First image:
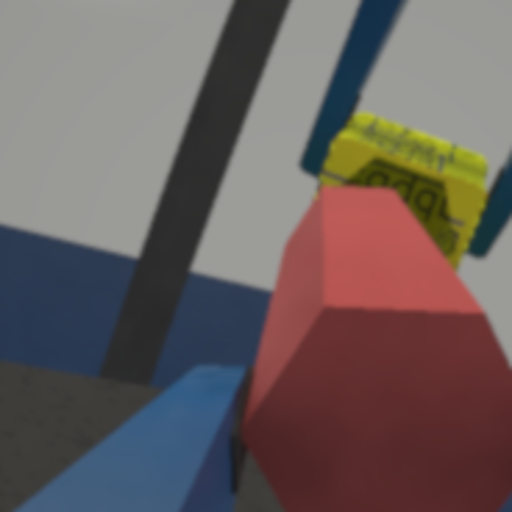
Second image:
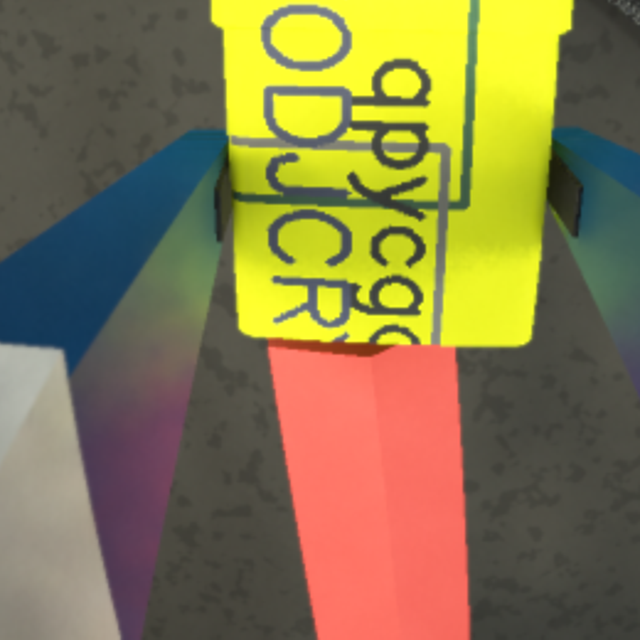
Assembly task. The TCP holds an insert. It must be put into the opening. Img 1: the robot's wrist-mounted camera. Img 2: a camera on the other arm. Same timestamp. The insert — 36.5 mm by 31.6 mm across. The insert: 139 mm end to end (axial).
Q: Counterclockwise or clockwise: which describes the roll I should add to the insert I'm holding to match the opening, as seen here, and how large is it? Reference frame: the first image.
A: Clockwise, 17°.
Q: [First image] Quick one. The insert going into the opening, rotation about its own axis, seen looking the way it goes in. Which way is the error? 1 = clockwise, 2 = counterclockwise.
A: 2
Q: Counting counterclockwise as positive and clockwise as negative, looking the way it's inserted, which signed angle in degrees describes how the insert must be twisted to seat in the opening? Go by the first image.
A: -17°
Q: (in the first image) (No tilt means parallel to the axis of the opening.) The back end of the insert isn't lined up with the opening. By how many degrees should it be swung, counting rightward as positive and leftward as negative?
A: -9°
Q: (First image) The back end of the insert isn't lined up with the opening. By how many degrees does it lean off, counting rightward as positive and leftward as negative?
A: +9°
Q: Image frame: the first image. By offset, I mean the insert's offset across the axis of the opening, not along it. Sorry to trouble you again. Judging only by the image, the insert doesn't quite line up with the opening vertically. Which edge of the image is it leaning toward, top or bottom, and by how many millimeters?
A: Bottom, 4 mm
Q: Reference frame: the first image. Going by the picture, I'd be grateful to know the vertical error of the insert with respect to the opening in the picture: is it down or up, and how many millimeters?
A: Down, 4 mm
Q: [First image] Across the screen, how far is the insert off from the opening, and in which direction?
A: 8 mm to the left
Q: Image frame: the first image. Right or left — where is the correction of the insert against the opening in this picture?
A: Right
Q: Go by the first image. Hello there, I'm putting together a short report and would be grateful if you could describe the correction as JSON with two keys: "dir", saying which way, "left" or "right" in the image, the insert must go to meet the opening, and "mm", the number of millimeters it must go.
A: {"dir": "right", "mm": 8}
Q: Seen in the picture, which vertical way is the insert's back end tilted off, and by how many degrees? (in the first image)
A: Up, 4°
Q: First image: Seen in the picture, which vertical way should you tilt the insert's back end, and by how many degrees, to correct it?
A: Down, 4°
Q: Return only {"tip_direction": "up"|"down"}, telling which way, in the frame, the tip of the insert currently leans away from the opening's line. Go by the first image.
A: {"tip_direction": "down"}
